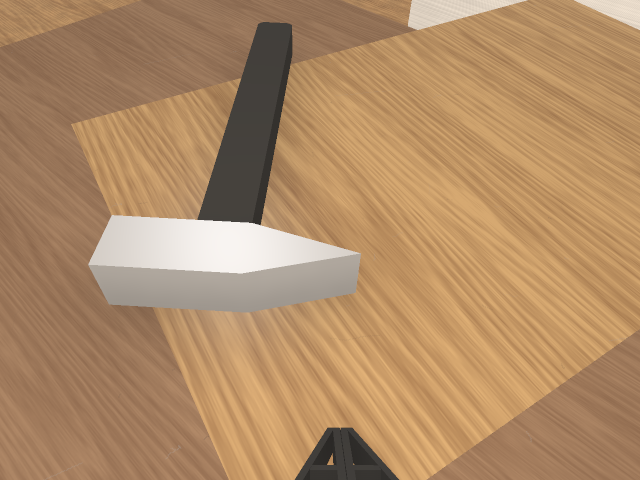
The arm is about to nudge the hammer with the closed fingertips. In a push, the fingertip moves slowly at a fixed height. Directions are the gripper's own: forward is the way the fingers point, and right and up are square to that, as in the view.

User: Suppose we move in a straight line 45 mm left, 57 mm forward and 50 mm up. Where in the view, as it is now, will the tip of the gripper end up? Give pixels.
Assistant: [222, 246]

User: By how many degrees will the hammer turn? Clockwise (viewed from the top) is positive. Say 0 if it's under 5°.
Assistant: 0
